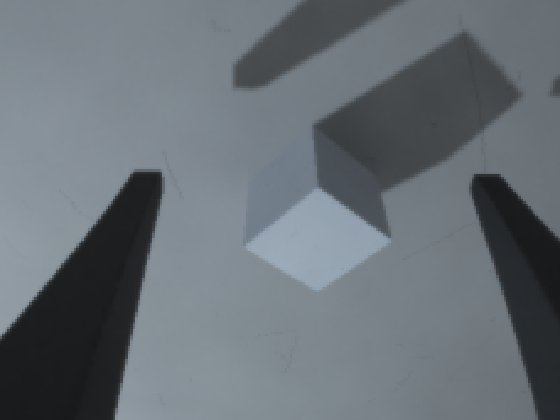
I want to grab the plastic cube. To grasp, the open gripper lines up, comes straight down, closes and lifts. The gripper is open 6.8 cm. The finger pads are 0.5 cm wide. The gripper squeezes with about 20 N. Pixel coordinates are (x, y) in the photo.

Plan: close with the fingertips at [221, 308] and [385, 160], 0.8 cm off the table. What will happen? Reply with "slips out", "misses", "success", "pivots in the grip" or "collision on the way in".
success
